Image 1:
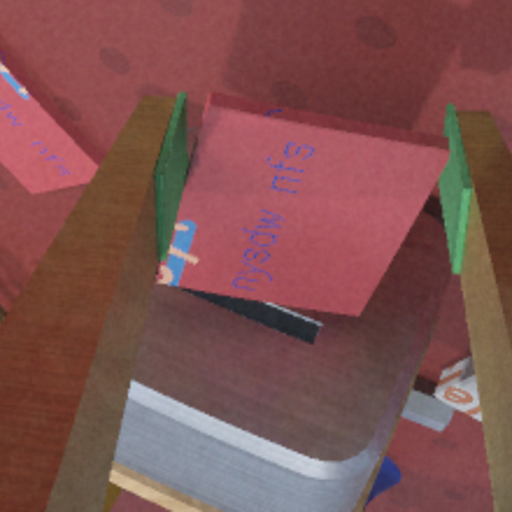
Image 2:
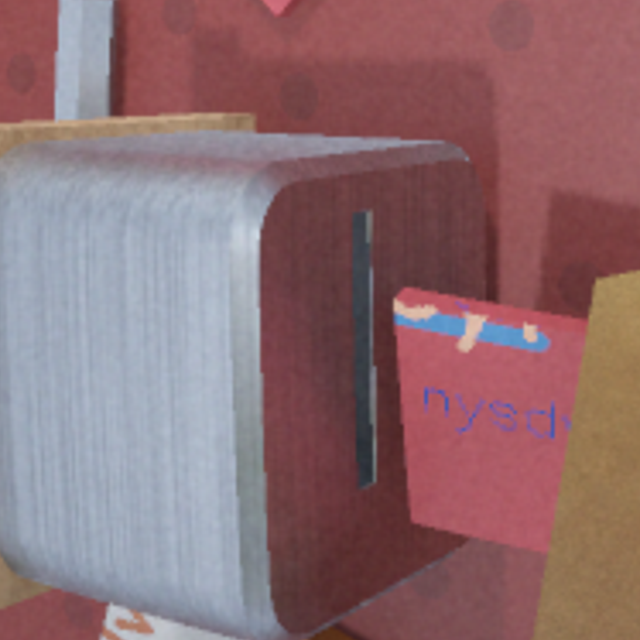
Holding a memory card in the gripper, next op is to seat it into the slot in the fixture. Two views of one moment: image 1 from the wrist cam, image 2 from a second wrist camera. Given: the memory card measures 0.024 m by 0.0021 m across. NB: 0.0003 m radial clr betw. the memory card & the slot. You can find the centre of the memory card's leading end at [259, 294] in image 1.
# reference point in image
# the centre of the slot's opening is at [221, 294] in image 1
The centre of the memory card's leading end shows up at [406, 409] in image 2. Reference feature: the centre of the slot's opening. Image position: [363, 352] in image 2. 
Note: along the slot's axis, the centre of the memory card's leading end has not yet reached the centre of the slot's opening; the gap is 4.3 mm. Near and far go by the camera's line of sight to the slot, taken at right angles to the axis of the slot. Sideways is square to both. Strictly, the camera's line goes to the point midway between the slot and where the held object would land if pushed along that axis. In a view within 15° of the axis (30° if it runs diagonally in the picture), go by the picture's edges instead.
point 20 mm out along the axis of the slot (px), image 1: [228, 208]
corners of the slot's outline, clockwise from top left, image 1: [136, 245], [320, 324], [312, 343], [125, 262]
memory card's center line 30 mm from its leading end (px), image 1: [327, 136]
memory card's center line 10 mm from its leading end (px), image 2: [514, 432]
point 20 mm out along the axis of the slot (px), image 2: [572, 375]
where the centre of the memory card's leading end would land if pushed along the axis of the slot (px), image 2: [364, 403]
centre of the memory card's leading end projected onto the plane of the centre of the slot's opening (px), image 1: [256, 310]
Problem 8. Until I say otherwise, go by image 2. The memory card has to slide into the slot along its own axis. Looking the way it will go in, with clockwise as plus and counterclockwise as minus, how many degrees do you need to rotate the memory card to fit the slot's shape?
+20°
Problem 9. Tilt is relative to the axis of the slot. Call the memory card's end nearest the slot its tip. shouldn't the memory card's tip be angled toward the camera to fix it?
no
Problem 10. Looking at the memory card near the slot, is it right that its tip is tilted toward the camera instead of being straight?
Yes
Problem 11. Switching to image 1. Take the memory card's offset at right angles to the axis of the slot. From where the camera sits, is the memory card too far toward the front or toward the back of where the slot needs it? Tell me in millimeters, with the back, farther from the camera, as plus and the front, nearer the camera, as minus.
-1.6 mm
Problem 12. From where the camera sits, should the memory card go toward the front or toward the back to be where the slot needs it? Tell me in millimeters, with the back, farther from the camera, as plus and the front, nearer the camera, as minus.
+1.6 mm
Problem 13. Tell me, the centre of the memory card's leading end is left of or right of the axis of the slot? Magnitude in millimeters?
right, 4.4 mm
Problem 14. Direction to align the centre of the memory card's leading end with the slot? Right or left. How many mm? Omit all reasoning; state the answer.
left, 4.4 mm
